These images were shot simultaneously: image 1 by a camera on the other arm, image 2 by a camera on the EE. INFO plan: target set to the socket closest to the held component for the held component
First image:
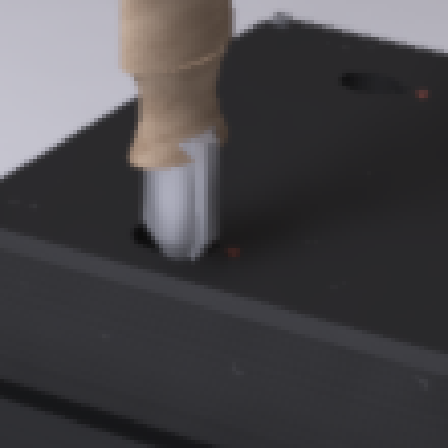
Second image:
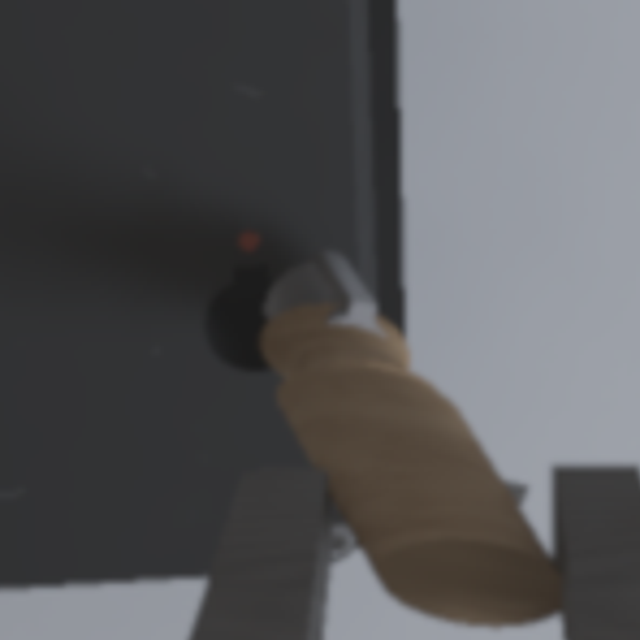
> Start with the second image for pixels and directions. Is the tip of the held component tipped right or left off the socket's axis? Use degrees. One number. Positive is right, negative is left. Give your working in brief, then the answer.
Tip at [302, 292]
50 mm back along its center line: [433, 512]
If it were straight, that would be at [320, 519]
The difference has a component of 113.4 px right
At about 12.69 px/mm, that's 113.4 / 12.69 = 8.9 mm
Its tail end leans asin(8.9 / 50) = 10° that way, so its tip points left
Final answer: -10
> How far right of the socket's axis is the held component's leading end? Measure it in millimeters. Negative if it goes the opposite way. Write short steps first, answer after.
Tip at [302, 292], socket at [254, 325]
Gap along the axis ≈ 1.5 mm
Pushed straight in, it lands at [302, 287]
Its miss has a component of 49.4 px right
Scale that way ≈ 9.46 px/mm
Offset = 49.4 / 9.46 = 5.2 mm
Final answer: 5.2
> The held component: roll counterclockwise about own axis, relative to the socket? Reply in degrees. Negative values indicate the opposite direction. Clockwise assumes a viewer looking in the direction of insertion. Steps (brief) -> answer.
Across its tip, its midline runs from [294, 317] to [311, 266]
Matched to the socket, that would run from [304, 318] to [301, 265]
So it's rolled about 21° clockwise
Final answer: -21
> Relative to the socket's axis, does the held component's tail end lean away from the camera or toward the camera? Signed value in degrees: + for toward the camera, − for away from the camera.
0
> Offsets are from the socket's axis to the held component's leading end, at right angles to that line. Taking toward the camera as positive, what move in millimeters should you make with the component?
-4.2 mm
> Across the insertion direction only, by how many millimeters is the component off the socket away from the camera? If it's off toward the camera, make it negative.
-4.2 mm
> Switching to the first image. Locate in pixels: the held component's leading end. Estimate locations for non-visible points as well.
[180, 247]
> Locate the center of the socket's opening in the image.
[170, 236]
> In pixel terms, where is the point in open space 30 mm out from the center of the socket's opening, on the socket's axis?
[187, 31]
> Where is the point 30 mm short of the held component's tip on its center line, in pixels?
[178, 50]
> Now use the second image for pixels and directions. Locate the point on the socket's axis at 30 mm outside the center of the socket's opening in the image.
[255, 449]
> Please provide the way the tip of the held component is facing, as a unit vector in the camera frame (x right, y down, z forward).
[-0.26, -0.41, 0.87]
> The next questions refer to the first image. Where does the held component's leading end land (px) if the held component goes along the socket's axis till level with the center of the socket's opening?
[180, 257]
